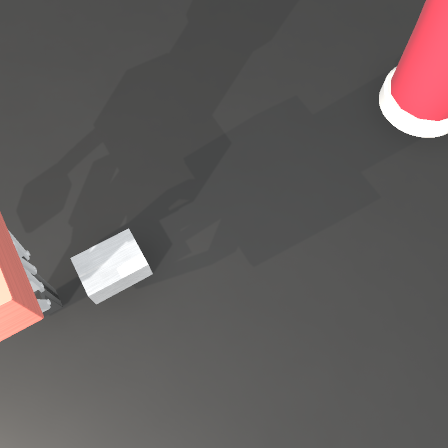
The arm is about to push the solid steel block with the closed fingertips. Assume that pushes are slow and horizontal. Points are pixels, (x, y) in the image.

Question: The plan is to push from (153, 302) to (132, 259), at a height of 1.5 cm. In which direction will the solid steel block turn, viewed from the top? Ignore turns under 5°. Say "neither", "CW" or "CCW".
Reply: CCW
